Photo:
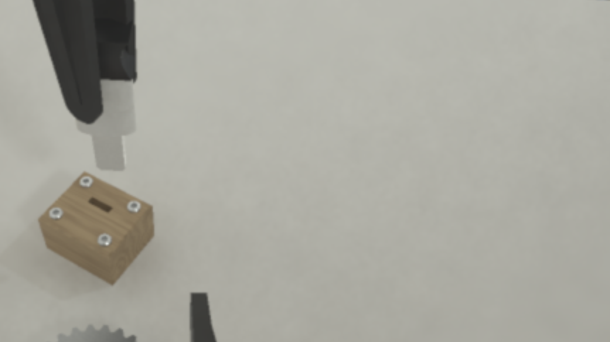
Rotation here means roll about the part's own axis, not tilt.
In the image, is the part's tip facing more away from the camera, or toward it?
Away
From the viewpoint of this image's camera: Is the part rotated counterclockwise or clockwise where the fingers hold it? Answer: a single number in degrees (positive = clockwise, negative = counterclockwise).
-29
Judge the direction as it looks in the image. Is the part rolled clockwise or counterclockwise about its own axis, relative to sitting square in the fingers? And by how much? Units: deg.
Counterclockwise, 29°
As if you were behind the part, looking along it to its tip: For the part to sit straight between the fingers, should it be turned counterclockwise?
No
